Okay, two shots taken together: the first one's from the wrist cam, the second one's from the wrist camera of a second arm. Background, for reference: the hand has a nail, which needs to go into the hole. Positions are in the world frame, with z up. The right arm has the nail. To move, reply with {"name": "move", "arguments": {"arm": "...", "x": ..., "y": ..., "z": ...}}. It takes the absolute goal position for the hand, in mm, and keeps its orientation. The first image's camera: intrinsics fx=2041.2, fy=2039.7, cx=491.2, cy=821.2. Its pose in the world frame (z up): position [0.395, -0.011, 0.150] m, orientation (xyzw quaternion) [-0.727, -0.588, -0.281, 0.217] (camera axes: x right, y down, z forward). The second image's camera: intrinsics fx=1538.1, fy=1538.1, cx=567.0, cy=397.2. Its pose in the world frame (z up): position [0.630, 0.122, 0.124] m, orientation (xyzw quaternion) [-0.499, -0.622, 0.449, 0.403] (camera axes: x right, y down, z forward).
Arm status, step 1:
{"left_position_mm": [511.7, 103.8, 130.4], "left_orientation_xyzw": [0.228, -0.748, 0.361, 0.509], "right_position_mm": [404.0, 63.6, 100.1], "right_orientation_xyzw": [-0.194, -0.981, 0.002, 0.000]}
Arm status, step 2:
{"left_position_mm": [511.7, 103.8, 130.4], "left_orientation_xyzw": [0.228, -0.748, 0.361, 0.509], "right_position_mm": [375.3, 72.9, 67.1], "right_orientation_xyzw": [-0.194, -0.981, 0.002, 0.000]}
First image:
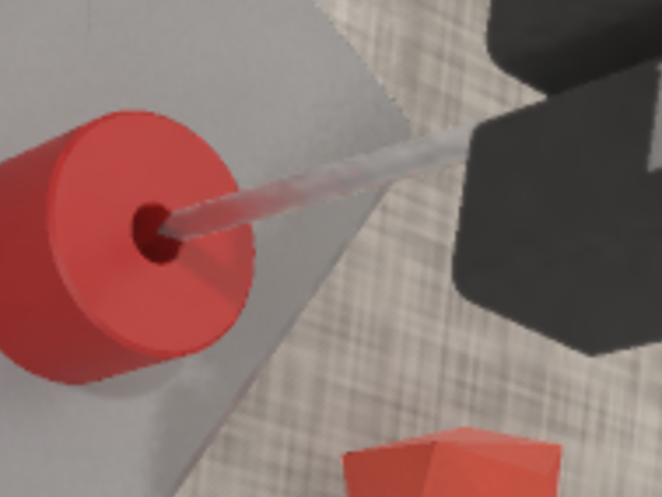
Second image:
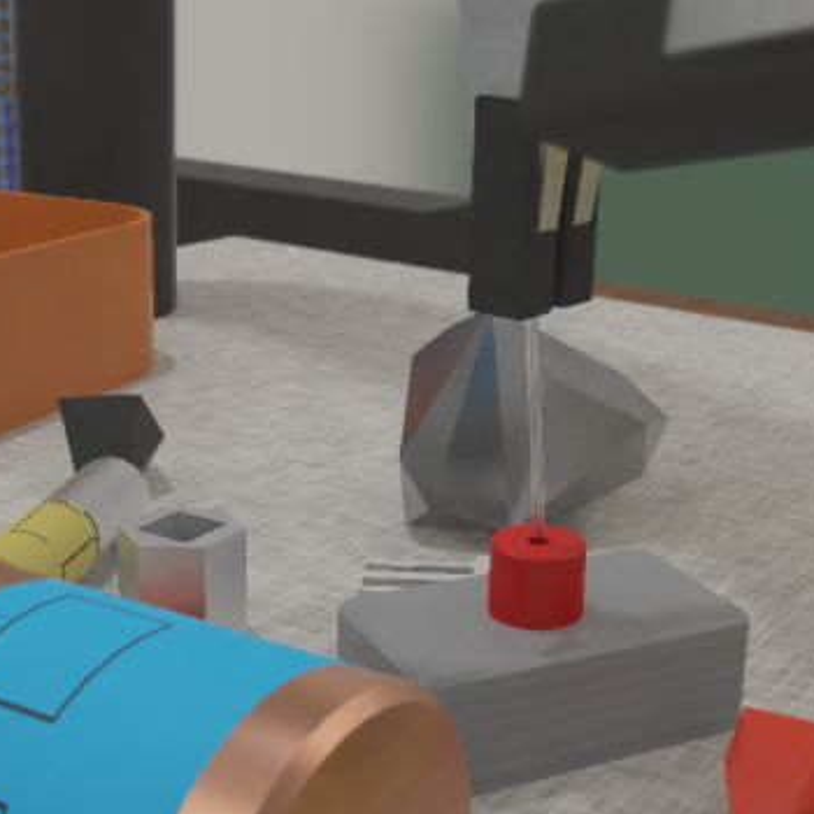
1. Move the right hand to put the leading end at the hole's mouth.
{"name": "move", "arguments": {"arm": "right", "x": 375.4, "y": 72.8, "z": 66.9}}
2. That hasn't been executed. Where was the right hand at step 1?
[404.0, 63.6, 100.1]
